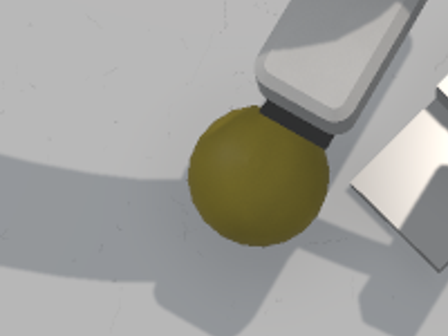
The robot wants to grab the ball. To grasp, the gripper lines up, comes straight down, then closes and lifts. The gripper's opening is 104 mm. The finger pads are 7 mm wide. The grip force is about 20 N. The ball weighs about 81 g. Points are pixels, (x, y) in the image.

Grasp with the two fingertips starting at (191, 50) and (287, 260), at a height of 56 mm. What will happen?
It slips out of the fingers as they lift.
